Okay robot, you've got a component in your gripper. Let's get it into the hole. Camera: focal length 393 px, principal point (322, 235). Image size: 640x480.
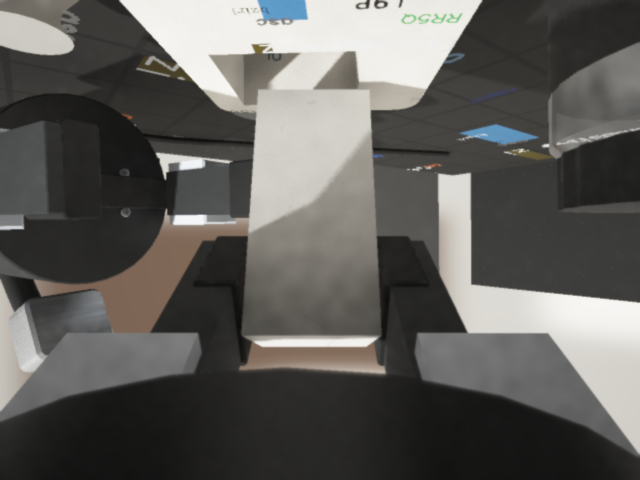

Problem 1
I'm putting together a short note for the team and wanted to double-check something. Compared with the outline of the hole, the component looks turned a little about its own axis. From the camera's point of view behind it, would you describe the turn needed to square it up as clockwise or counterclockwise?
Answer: Counterclockwise
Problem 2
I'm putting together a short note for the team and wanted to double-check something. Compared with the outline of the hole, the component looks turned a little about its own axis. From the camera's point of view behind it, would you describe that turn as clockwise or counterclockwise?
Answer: Clockwise
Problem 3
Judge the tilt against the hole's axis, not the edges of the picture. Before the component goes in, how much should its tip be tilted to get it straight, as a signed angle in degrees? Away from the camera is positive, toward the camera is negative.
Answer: -20°
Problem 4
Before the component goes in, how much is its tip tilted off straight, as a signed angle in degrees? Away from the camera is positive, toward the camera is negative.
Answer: +20°
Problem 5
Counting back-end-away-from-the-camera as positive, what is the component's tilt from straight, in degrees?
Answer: -20 degrees
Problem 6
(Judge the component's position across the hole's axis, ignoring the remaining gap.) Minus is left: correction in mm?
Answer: -6.4 mm
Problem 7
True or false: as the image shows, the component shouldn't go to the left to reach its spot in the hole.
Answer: False
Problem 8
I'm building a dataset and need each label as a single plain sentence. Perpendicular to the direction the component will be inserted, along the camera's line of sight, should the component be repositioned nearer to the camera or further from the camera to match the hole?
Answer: It should be repositioned nearer to the camera.
